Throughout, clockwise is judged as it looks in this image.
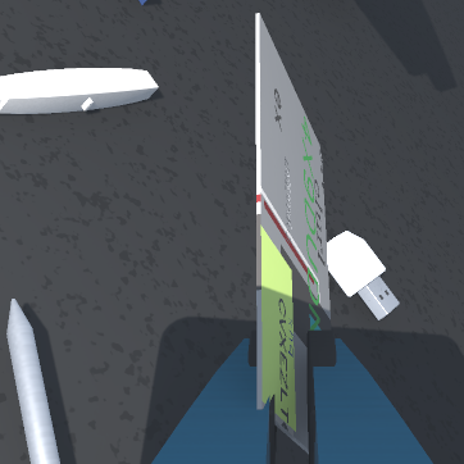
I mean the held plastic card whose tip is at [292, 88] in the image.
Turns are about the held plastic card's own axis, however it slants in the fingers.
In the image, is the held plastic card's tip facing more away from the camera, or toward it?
Away
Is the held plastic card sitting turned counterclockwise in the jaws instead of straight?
Yes
